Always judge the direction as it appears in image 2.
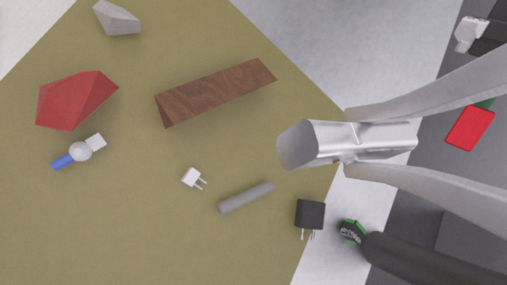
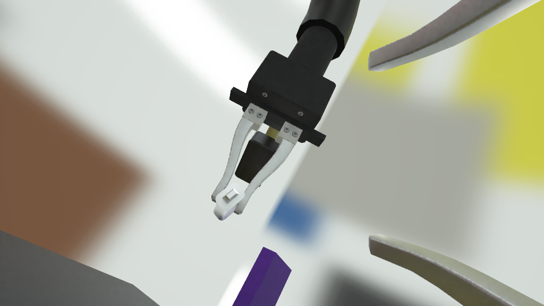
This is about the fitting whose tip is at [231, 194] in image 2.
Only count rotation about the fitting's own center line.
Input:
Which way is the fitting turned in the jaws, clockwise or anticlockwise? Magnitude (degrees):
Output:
21° clockwise

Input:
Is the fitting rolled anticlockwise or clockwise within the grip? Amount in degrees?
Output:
21° clockwise
